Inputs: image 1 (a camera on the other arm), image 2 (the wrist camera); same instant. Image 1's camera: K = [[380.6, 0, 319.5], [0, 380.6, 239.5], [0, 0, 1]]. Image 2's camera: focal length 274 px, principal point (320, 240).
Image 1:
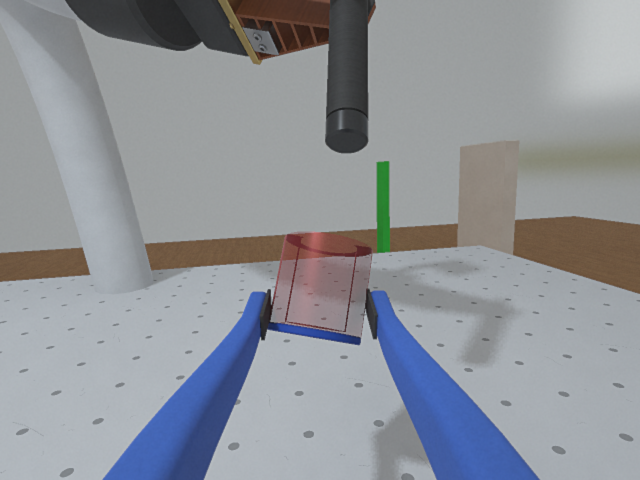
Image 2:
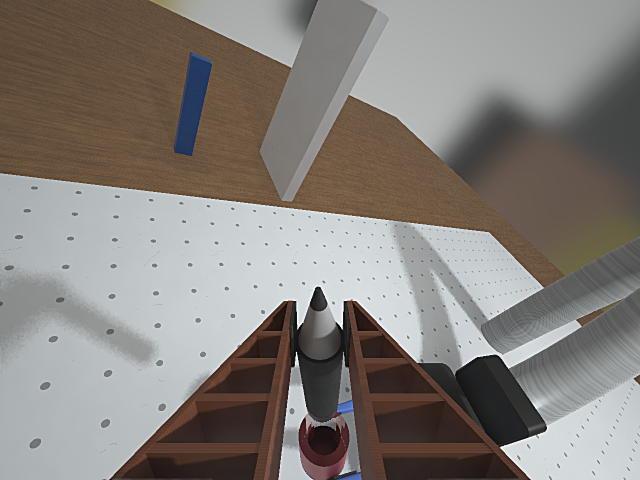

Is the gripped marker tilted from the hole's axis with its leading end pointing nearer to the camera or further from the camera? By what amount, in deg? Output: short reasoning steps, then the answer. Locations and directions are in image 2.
If it were straight, the gripped marker would be seen about 23° from end-on
It's seen about 15° from end-on
Its back end leans 23 - 15 = 8° nearer to the camera, so its leading end points further from the camera
So: further, 8 degrees
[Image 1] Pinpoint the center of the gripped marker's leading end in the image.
(346, 143)
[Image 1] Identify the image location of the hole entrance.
(328, 245)
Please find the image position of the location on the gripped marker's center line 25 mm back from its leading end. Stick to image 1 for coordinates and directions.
(347, 90)
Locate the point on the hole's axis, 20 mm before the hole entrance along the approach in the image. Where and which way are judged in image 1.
(337, 193)
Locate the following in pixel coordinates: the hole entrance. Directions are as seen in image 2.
(323, 434)
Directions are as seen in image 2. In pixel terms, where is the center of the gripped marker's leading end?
(322, 404)
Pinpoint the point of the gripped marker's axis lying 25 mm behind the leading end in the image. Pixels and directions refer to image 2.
(321, 388)
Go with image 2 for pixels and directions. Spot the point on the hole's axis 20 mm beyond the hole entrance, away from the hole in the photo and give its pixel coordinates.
(324, 421)
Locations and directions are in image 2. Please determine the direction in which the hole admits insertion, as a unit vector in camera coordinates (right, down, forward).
[-0.01, 0.81, 0.59]
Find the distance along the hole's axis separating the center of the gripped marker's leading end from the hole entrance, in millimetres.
41.9 mm
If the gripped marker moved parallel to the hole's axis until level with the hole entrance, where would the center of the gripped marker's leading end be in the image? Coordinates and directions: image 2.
(320, 434)
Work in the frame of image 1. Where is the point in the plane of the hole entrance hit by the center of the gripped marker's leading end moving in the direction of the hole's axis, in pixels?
(329, 246)
